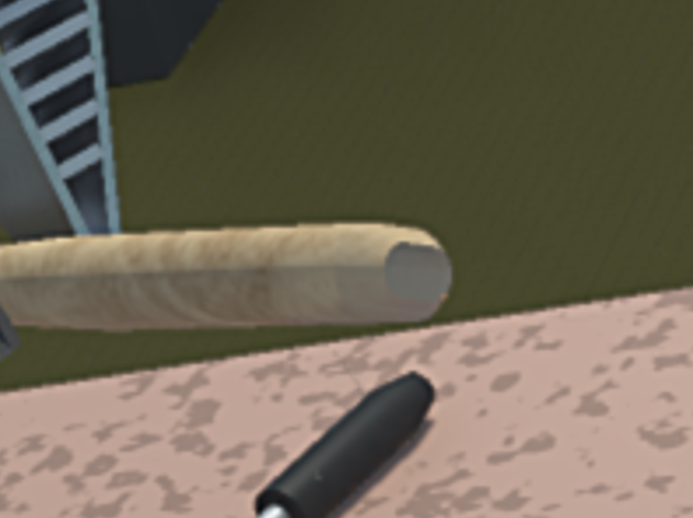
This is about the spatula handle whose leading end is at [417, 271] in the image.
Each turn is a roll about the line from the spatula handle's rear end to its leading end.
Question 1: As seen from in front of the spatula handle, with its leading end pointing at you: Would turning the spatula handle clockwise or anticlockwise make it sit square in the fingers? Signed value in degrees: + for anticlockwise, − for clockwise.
29.8
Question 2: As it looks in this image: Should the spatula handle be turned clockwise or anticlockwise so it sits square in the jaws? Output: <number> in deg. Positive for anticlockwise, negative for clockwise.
29.8
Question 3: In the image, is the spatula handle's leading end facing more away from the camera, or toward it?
Toward
